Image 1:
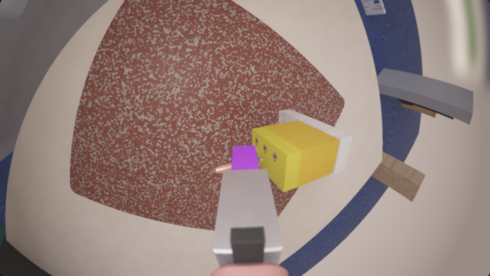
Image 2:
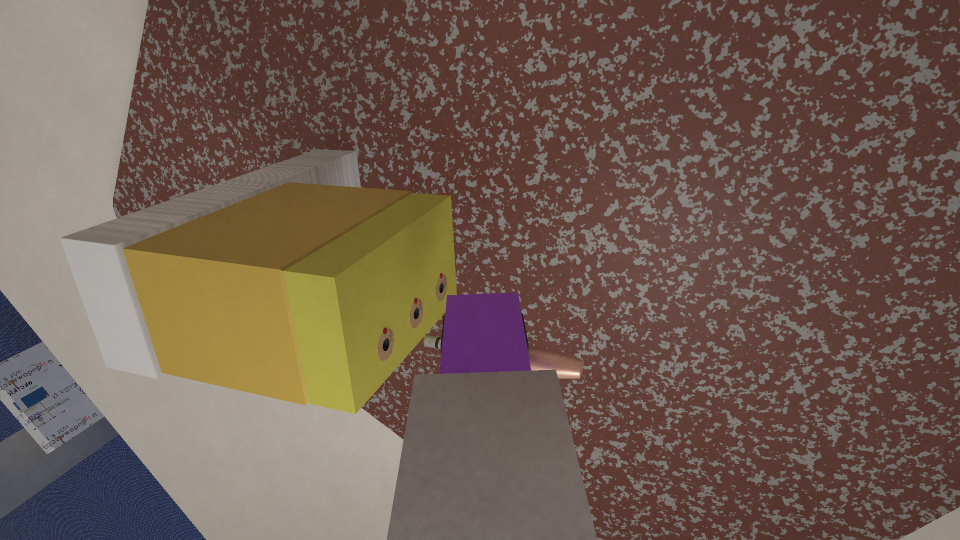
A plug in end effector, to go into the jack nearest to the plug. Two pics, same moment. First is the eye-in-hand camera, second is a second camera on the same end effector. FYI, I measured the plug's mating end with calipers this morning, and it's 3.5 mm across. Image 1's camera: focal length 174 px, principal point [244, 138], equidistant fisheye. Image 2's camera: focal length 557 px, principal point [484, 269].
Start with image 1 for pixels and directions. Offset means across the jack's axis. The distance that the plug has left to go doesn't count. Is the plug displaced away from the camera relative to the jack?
Yes
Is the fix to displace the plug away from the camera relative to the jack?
No
